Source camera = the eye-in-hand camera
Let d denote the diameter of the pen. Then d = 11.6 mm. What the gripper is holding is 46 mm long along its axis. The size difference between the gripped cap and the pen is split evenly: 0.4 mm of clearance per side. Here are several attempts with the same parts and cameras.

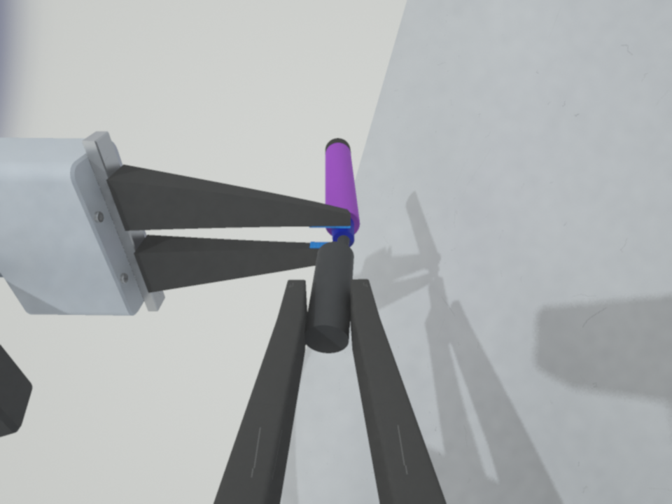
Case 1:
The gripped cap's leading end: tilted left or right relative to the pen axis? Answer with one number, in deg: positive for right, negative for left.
+6
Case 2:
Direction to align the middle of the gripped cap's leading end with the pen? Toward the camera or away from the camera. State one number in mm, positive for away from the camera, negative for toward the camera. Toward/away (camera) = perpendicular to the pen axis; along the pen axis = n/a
-0.1
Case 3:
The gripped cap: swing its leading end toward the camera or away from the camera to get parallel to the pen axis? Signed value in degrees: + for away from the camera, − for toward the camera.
+4
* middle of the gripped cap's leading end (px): (335, 255)
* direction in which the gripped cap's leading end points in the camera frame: [0.08, -0.65, 0.76]

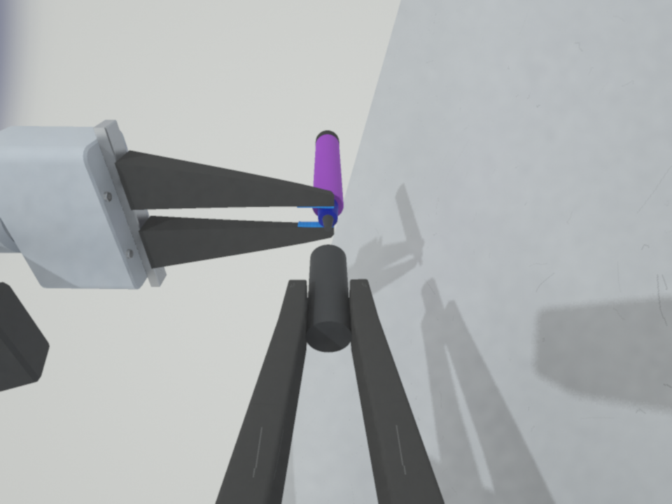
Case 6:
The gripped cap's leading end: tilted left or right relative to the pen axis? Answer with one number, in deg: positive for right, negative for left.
0
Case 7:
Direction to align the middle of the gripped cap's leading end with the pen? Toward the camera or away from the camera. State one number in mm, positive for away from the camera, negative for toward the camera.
0.0
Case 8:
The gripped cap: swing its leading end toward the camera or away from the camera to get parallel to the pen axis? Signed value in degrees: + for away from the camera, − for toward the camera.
0
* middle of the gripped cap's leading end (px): (328, 258)
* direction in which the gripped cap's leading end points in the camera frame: [-0.02, -0.59, 0.81]

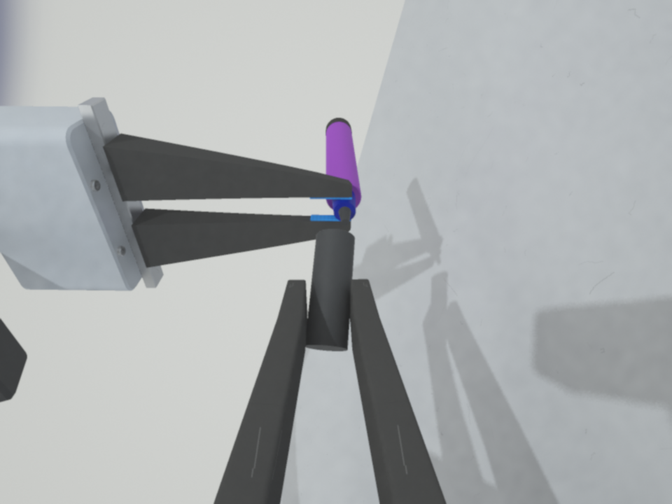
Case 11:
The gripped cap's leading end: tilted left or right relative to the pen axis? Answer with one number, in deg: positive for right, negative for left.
+7
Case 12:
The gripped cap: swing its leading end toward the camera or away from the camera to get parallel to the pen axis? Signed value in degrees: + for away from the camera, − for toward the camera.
+33
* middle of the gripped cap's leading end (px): (335, 236)
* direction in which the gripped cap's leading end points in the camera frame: [0.08, -0.93, 0.36]

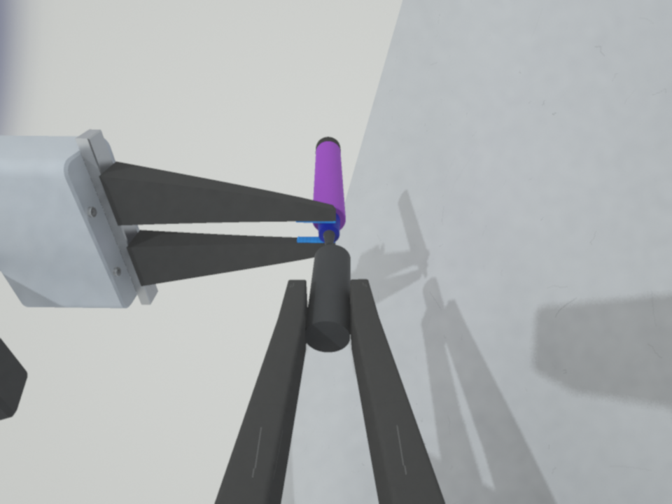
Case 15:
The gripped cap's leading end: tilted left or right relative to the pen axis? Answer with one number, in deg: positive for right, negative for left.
+3
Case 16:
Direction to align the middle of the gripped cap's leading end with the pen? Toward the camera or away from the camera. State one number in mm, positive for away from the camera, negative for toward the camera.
-0.8
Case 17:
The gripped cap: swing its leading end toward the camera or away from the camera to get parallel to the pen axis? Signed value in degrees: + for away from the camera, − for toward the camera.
0
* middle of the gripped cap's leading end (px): (332, 258)
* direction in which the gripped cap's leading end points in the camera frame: [0.03, -0.59, 0.81]
